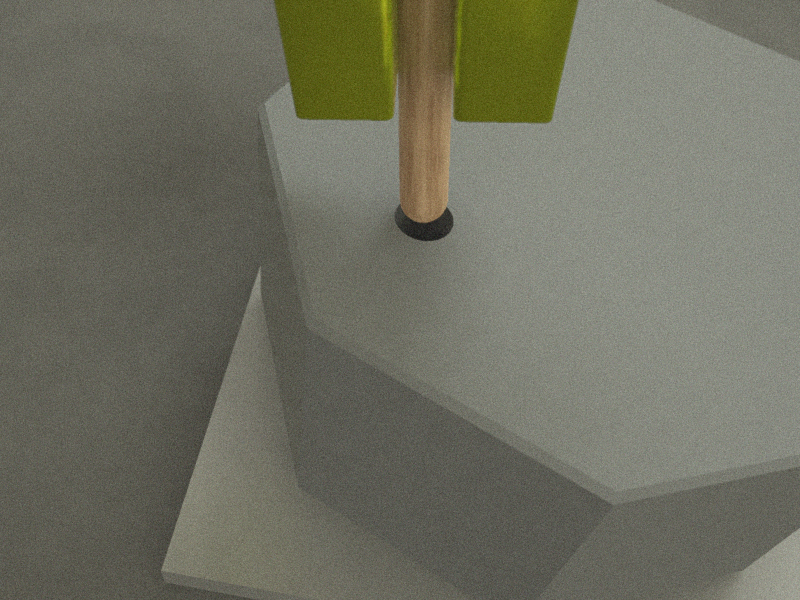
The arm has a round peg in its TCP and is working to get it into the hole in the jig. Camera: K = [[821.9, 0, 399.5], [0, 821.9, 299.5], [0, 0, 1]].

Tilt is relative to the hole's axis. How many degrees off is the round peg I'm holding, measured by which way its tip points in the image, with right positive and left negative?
8.8°

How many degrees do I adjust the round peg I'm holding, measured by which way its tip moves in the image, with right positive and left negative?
-8.8°

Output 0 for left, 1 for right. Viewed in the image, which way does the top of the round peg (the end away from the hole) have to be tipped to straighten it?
1

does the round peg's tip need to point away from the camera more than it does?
yes
